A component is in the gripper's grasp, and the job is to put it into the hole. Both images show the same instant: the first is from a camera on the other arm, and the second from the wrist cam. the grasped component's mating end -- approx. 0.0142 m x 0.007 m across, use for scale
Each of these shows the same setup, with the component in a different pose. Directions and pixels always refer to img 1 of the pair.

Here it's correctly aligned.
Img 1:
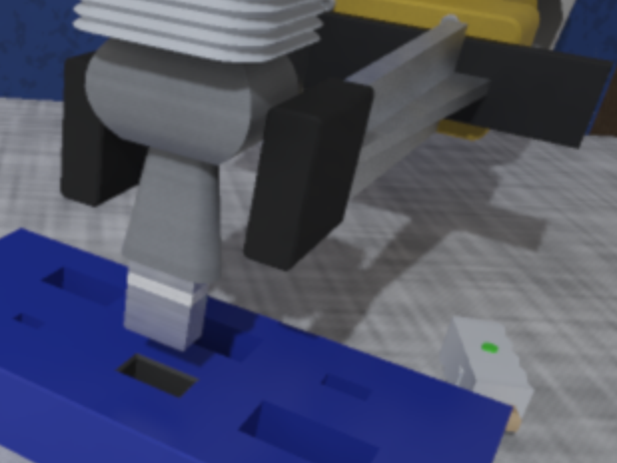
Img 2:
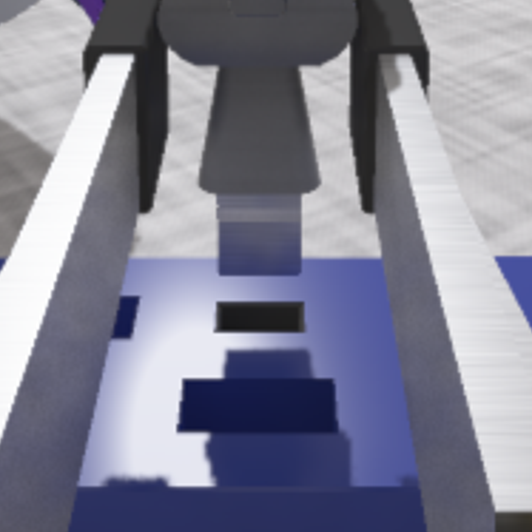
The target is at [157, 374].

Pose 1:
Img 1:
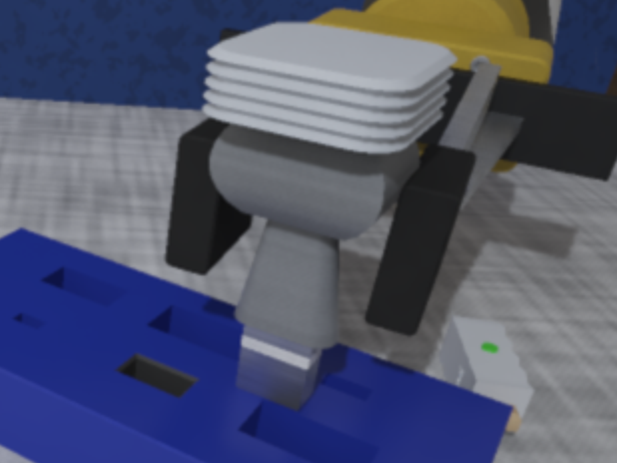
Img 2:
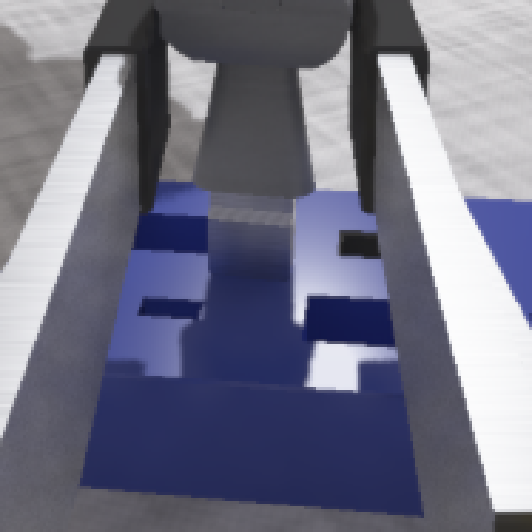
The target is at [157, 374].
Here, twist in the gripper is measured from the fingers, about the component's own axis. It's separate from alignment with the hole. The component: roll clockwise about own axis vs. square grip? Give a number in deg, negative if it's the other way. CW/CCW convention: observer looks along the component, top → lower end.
7.3

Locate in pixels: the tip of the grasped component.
[273, 391]

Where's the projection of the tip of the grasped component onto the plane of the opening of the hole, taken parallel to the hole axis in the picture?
[273, 392]

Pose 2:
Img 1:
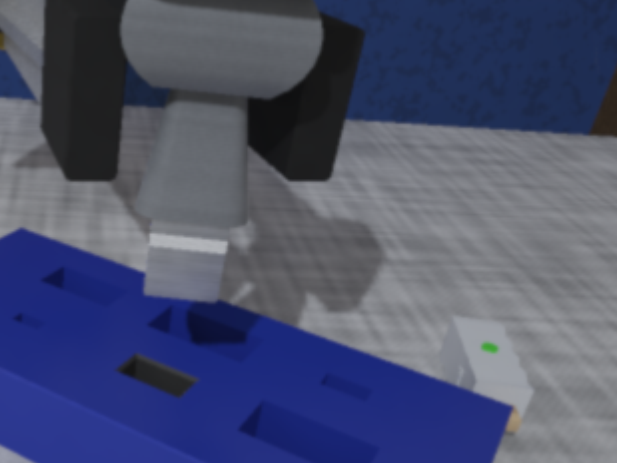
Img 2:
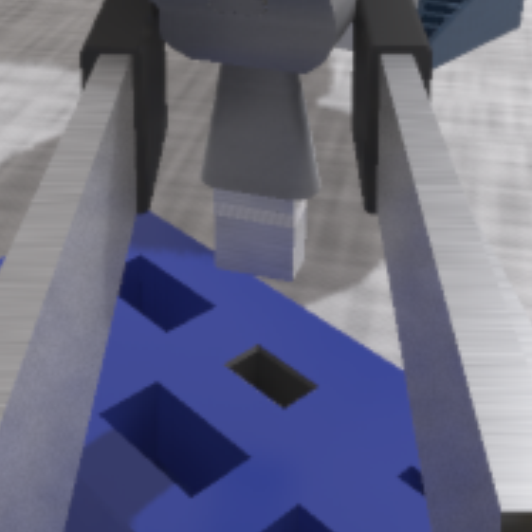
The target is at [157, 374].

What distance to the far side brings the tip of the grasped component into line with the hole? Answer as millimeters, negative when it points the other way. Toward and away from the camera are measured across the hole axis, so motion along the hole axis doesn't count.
1

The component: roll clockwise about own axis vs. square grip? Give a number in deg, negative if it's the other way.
17.6

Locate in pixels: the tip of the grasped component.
[180, 291]

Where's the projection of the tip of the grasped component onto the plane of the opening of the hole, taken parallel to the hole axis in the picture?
[168, 378]

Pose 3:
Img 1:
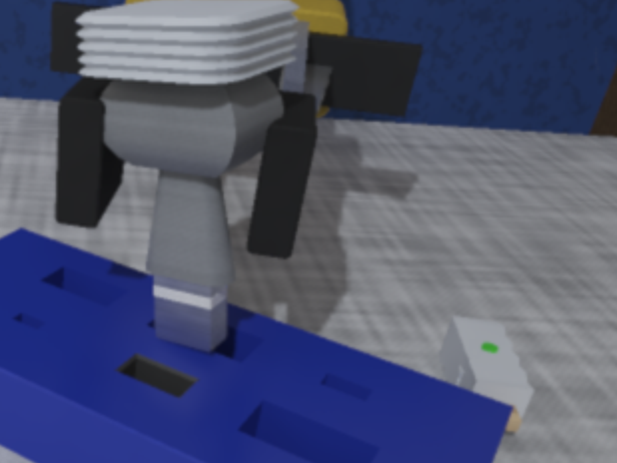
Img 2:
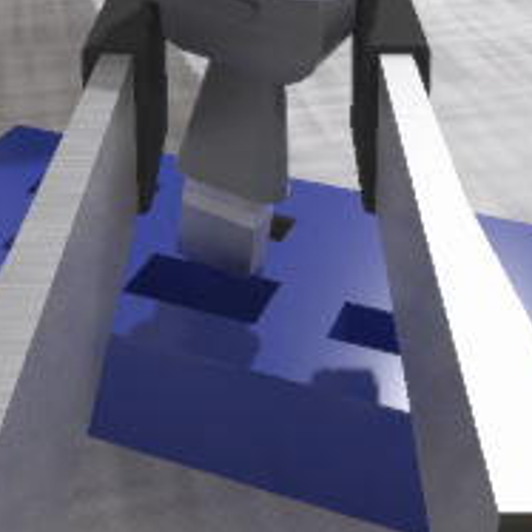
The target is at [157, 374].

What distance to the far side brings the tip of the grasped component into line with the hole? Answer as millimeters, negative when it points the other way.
-14

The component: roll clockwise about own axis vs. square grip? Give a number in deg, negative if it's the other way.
24.2

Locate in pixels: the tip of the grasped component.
[190, 338]

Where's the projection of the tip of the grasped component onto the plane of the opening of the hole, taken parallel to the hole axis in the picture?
[189, 344]

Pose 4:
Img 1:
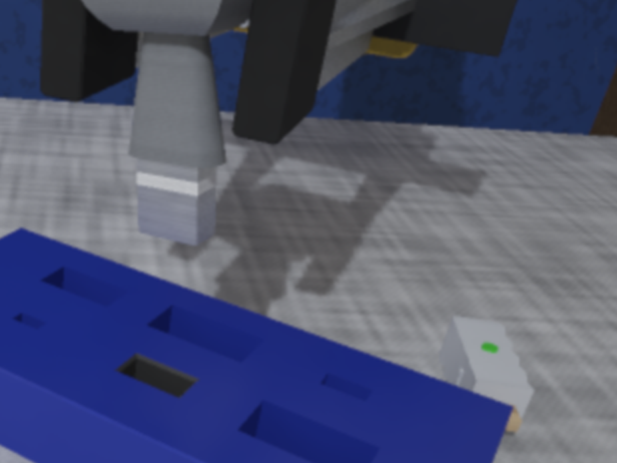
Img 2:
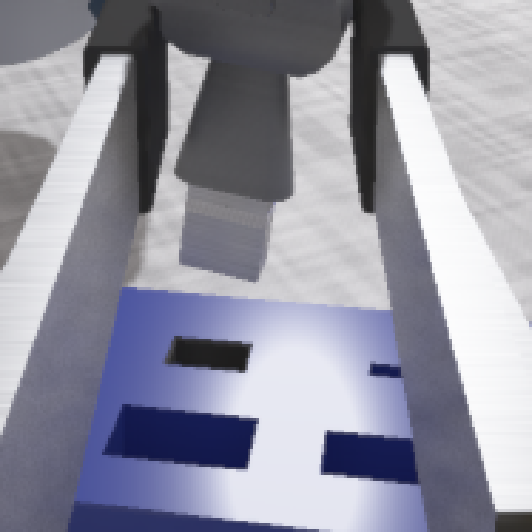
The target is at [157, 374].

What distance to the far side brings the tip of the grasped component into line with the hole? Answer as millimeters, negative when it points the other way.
-12

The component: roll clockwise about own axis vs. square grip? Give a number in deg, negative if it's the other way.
12.4

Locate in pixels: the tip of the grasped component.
[176, 234]

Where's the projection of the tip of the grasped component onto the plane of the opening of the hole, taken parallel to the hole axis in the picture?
[162, 343]
